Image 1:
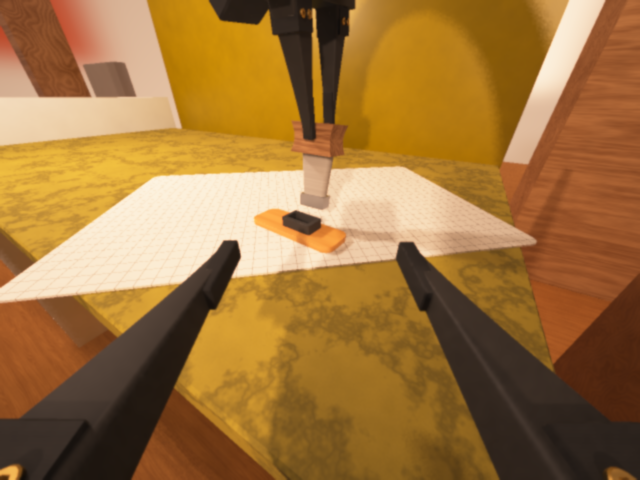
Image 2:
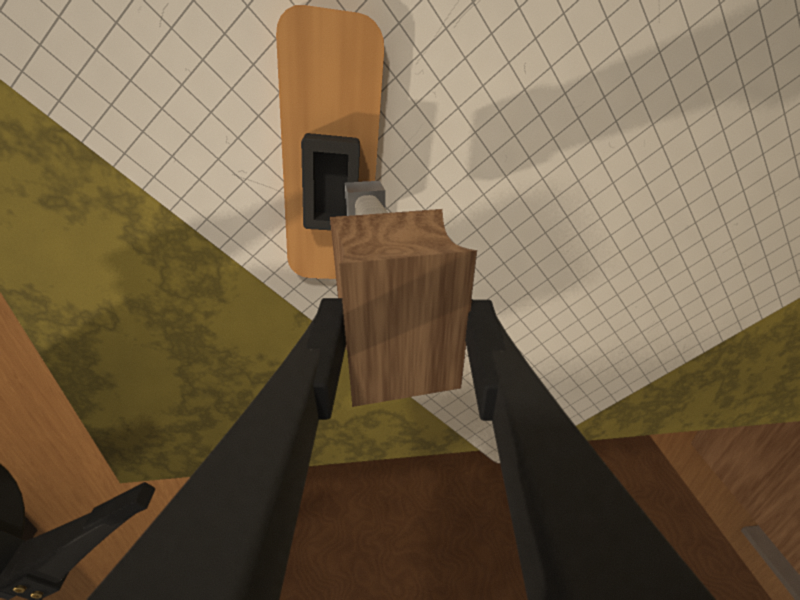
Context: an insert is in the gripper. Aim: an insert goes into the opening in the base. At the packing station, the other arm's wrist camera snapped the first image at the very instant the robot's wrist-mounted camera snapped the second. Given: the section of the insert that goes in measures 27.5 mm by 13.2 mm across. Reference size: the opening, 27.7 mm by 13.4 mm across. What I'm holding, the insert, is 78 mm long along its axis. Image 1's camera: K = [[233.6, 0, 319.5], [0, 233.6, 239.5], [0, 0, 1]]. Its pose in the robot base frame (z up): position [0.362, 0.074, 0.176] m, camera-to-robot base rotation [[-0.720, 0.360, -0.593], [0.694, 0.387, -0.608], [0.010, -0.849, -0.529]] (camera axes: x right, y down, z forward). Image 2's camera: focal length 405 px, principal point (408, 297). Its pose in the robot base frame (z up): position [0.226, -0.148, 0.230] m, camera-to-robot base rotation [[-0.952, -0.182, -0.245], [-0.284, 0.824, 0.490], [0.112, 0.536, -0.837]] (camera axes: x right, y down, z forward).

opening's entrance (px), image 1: (301, 217)
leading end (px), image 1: (314, 206)
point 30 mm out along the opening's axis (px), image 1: (300, 189)
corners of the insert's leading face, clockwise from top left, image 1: (300, 204), (307, 202), (328, 207), (322, 210)
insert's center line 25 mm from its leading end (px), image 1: (316, 182)
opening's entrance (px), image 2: (330, 188)
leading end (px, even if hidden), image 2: (363, 215)
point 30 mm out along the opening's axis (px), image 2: (326, 216)
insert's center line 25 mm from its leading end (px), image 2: (373, 242)
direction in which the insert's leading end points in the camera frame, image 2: [-0.23, -0.53, 0.81]
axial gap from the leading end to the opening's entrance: 9.9 mm
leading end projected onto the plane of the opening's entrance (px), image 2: (363, 206)
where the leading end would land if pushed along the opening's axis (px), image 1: (314, 214)
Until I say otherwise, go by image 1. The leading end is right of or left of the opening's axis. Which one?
right
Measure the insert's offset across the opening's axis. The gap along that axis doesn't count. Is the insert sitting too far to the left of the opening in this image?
No
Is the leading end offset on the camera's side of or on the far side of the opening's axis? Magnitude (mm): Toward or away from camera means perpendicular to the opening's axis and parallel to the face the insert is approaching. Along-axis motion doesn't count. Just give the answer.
6.3 mm to the far side
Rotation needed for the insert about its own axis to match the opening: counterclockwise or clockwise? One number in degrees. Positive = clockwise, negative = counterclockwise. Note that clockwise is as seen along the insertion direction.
+6
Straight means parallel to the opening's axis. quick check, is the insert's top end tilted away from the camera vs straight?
yes
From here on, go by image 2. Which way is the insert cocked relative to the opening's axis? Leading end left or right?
left
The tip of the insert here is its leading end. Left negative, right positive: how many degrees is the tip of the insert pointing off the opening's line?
-7°
